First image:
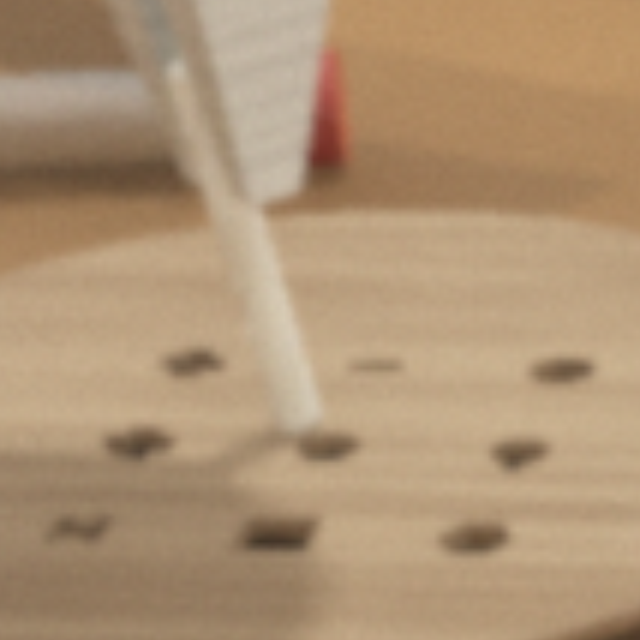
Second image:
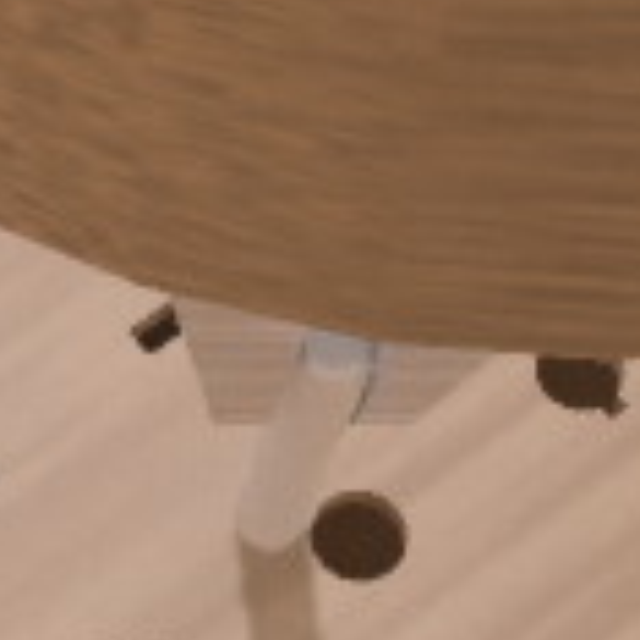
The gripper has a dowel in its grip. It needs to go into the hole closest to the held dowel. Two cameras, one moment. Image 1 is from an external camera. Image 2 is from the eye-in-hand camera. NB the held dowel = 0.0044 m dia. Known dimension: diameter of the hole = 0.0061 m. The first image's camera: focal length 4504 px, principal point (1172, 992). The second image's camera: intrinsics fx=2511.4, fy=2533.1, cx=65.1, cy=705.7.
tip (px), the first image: (299, 423)
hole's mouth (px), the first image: (327, 447)
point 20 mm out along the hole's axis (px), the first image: (302, 248)
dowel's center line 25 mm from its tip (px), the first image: (229, 192)
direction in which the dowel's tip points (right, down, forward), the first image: [0.14, 0.77, 0.62]
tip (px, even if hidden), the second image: (269, 517)
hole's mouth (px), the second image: (358, 535)
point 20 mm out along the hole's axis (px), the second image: (399, 393)
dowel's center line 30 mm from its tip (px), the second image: (319, 382)
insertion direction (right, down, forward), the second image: [0.00, 0.32, 0.95]
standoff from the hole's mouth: 0 mm
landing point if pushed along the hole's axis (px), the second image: (268, 520)
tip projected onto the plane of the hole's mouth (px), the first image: (300, 427)

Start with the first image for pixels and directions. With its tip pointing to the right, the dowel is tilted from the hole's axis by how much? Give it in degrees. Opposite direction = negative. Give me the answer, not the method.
8

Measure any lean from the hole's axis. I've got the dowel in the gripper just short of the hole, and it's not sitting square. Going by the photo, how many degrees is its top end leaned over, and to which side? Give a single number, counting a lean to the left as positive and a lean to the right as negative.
8°

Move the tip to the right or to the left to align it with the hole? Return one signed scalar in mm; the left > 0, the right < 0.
-2

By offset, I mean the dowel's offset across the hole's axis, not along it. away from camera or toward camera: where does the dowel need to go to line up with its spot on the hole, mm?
toward camera, 5 mm

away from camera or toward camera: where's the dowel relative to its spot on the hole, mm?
away from camera, 5 mm

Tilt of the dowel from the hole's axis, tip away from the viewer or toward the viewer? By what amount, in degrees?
away, 6 degrees

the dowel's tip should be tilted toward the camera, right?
yes
